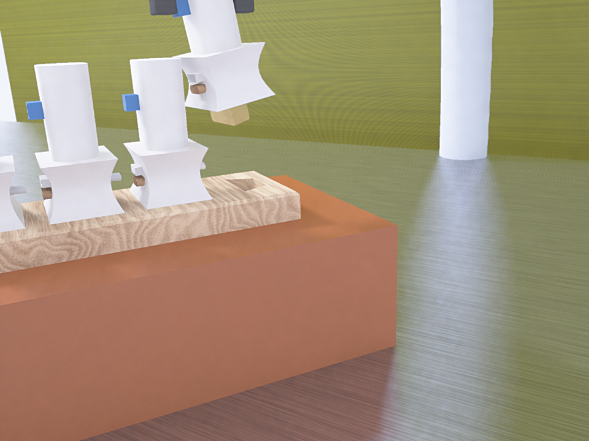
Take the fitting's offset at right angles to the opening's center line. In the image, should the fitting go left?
No

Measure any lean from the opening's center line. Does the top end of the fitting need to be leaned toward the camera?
No

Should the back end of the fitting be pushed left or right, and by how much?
Right, 8.8°
